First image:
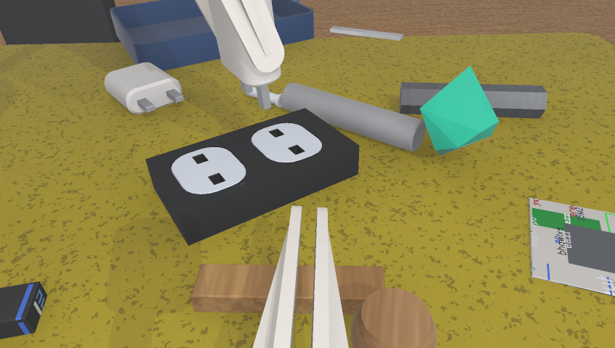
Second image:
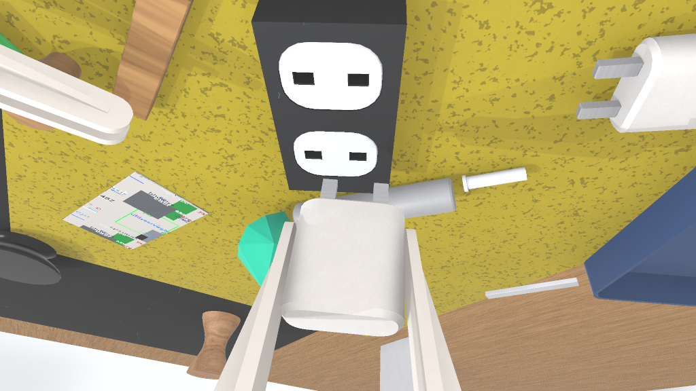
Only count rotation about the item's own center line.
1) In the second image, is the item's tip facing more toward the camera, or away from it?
away
